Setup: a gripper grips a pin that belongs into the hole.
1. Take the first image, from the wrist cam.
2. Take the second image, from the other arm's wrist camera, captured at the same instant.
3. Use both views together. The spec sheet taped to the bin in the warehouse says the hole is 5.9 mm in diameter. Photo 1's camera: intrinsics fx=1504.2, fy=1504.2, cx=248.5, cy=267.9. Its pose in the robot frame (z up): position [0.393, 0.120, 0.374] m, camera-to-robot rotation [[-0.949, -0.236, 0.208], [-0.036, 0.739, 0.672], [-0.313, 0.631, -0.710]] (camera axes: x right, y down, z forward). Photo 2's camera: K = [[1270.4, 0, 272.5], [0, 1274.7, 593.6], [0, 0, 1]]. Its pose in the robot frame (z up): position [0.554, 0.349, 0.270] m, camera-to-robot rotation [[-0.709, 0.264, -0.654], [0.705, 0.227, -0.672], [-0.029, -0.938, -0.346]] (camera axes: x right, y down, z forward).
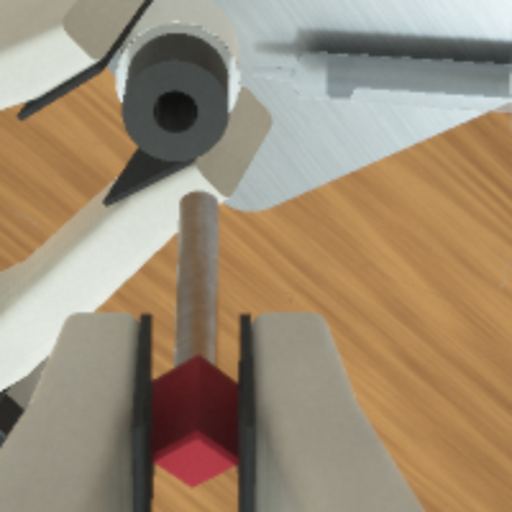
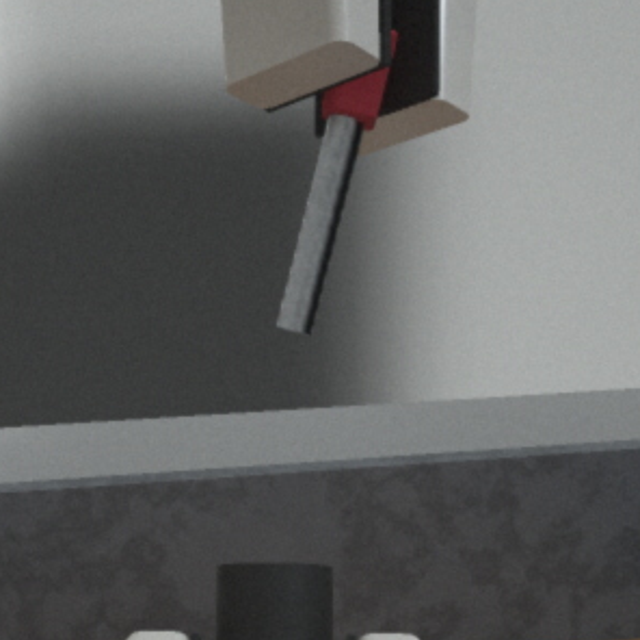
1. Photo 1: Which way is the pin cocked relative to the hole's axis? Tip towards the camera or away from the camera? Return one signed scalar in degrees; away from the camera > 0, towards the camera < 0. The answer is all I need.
-18.7

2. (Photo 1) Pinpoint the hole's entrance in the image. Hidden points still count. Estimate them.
(175, 111)

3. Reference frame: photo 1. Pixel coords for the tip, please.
(199, 205)

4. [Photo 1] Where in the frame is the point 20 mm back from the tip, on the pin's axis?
(196, 333)

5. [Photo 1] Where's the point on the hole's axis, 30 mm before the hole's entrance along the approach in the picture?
(168, 205)

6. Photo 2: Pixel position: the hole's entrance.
(274, 567)

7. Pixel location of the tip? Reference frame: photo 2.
(293, 331)

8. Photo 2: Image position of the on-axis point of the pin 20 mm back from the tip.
(333, 173)

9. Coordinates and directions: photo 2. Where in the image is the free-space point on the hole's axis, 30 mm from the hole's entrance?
(276, 329)

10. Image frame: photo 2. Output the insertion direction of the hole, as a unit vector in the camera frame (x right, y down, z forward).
[-0.01, 1.00, -0.06]

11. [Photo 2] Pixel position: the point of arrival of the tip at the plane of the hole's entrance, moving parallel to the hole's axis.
(291, 569)

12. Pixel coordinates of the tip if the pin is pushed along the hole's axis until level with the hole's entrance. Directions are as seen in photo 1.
(202, 109)
